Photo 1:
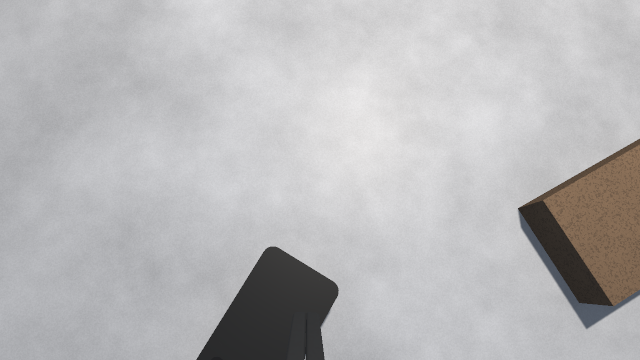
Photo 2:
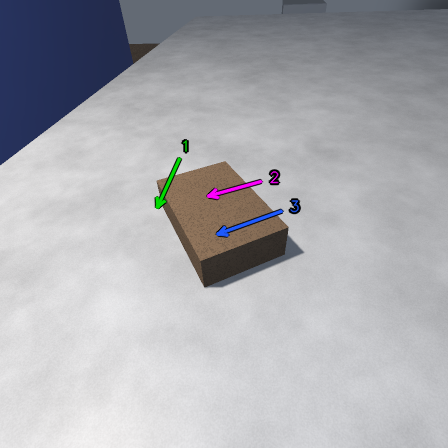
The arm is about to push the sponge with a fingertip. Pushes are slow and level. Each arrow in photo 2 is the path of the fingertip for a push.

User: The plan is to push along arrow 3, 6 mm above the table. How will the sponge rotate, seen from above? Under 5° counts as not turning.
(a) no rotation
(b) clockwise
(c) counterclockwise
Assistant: b
